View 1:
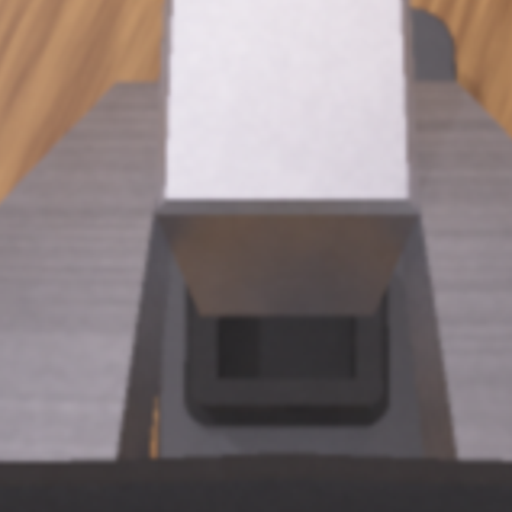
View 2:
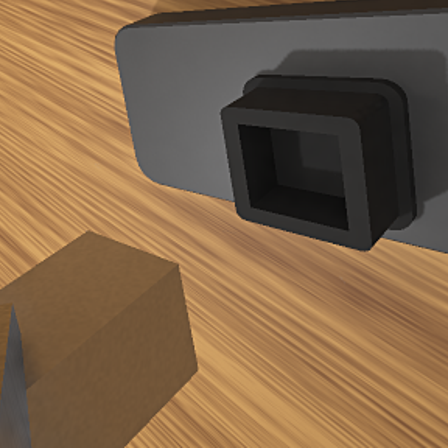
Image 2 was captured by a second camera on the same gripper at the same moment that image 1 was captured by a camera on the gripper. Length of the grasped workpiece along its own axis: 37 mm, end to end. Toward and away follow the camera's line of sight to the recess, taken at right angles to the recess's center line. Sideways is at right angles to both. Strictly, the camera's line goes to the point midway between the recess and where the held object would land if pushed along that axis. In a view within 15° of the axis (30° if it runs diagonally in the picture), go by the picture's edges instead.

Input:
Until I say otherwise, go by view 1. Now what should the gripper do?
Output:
It's lined up and straight, so push it straight in.
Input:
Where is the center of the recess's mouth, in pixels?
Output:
(286, 311)
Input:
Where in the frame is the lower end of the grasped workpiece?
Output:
(287, 232)
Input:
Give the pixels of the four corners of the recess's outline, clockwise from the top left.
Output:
(219, 245), (354, 245), (356, 379), (217, 379)
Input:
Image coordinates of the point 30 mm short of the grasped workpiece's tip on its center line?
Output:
(287, 126)
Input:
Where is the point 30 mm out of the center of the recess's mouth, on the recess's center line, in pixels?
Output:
(286, 262)
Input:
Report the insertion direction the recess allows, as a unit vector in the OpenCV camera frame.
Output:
[0.00, 0.31, 0.95]
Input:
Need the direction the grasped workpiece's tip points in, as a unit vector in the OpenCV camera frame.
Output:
[0.00, 0.31, 0.95]
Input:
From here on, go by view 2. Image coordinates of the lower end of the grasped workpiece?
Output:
(143, 293)
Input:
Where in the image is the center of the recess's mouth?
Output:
(290, 174)
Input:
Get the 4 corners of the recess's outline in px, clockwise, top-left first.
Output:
(237, 123), (338, 135), (349, 231), (250, 207)
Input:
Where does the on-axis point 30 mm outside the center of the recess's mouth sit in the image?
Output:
(191, 257)
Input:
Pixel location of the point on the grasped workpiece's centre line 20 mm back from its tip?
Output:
(36, 381)
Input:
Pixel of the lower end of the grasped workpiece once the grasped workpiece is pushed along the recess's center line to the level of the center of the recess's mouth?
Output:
(287, 173)
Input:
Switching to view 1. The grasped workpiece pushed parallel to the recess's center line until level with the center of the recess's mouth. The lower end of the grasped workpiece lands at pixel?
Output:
(287, 307)
